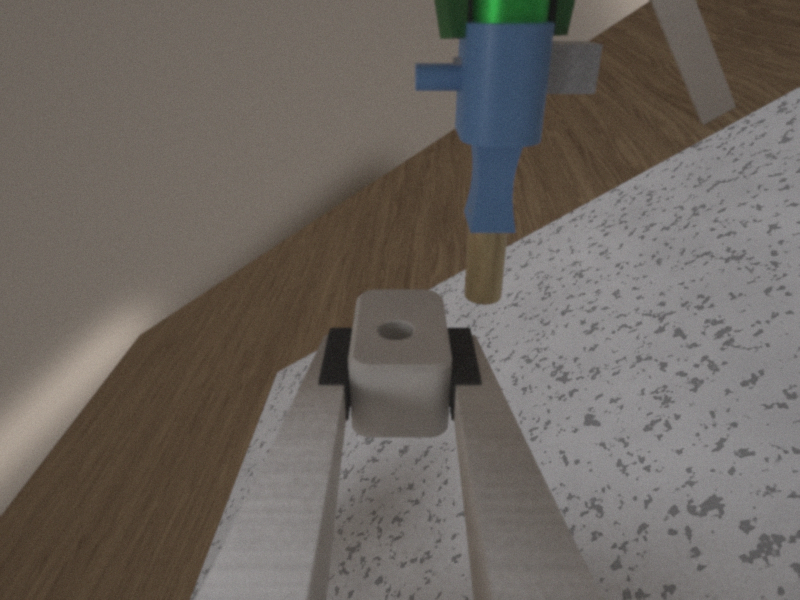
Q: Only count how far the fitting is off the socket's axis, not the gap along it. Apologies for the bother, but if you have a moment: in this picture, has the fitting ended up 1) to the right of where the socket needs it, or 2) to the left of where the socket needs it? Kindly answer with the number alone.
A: 1
